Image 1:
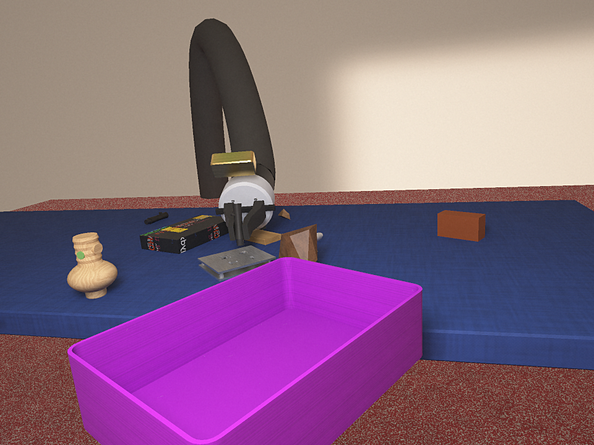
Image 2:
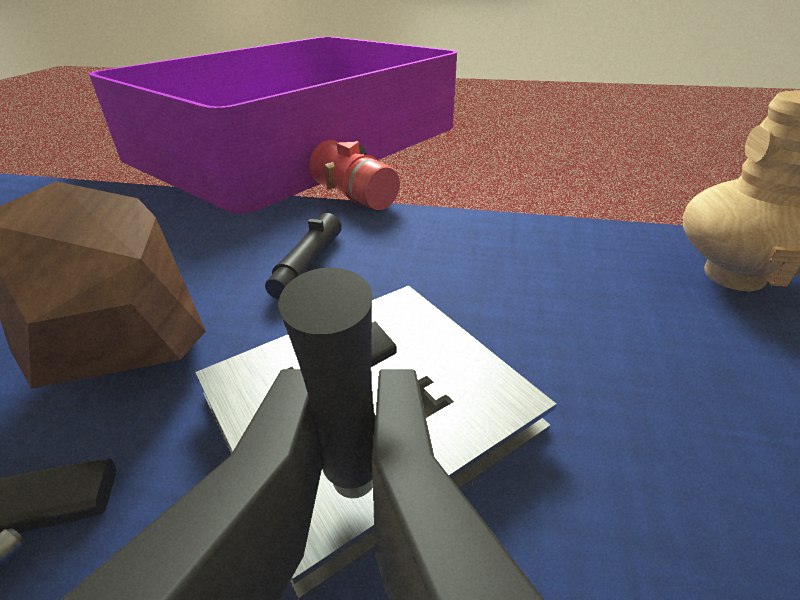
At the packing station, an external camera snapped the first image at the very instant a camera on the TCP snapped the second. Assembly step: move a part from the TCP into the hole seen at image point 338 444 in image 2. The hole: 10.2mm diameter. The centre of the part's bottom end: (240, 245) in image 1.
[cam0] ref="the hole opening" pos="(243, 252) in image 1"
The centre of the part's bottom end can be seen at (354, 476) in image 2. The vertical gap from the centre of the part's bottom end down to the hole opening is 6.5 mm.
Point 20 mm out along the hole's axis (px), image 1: (241, 238)
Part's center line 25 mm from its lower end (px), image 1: (238, 226)
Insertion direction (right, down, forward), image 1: [0.07, 0.97, 0.25]
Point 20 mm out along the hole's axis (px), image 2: (330, 389)
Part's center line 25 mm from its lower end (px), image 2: (345, 418)
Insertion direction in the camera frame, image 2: [0.01, 0.81, 0.59]
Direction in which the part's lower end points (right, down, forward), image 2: [0.00, 0.70, 0.71]
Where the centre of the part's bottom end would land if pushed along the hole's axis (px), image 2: (356, 493)
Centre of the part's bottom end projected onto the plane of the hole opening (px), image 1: (240, 249)
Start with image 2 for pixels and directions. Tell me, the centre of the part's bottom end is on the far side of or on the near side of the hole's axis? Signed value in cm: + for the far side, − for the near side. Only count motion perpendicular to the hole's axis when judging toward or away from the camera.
-1.43
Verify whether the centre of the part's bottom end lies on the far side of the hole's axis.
No
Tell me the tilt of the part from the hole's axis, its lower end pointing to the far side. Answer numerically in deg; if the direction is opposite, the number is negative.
9
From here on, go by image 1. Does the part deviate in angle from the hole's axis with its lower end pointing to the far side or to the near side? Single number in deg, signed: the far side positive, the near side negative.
-9
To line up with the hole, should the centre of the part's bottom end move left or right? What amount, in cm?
0.30 cm right
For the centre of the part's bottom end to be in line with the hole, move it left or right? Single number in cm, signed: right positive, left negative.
0.30
